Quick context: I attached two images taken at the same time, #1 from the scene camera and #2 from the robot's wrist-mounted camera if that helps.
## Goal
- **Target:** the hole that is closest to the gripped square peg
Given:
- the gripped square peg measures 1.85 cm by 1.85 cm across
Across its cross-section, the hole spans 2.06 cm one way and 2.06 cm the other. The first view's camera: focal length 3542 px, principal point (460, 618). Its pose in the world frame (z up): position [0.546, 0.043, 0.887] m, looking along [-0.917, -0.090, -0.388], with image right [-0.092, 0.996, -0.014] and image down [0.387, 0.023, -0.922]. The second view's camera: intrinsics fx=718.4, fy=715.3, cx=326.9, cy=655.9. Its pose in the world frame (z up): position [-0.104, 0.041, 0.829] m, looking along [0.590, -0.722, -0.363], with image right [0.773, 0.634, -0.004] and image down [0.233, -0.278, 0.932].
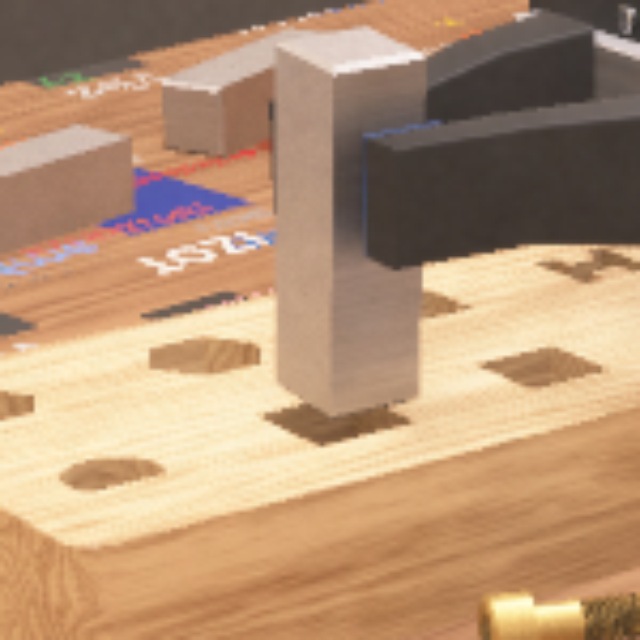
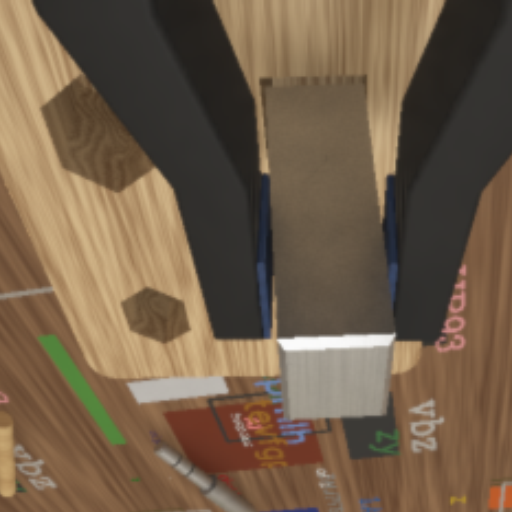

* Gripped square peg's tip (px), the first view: (347, 395)
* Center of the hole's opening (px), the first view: (336, 418)
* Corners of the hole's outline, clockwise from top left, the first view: (256, 415), (351, 391), (417, 422), (320, 447)
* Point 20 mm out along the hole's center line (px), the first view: (333, 310)
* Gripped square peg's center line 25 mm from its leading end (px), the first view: (348, 261)
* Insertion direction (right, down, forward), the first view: [0.01, 0.92, 0.39]
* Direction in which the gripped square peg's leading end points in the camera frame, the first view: [-0.02, 0.90, 0.44]
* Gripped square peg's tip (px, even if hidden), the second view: (314, 132)
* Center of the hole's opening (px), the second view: (315, 132)
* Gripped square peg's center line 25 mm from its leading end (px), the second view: (322, 221)
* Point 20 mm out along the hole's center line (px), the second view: (314, 200)
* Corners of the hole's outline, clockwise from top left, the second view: (259, 77), (366, 74), (364, 180), (270, 182)
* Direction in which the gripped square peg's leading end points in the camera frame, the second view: [-0.06, -0.93, 0.36]
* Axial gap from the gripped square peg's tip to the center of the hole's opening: 3.9 mm
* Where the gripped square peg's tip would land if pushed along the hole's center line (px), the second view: (314, 119)
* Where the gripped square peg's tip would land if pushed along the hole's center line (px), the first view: (347, 416)
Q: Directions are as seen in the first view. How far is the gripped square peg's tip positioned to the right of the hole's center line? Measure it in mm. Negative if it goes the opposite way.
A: 2.1
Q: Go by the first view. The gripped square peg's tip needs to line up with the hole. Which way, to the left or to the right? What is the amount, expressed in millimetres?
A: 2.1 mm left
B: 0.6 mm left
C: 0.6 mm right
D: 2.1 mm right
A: A
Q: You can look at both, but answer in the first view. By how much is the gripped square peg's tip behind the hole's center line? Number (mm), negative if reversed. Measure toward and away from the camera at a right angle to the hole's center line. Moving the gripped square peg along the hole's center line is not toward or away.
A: 1.3
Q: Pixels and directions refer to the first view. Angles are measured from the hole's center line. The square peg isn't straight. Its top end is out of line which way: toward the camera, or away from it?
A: toward
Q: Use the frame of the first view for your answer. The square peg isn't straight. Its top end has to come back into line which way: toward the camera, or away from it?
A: away
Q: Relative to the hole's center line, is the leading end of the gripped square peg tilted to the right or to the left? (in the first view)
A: Left
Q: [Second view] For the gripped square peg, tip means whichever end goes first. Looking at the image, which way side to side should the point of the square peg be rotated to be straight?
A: Right
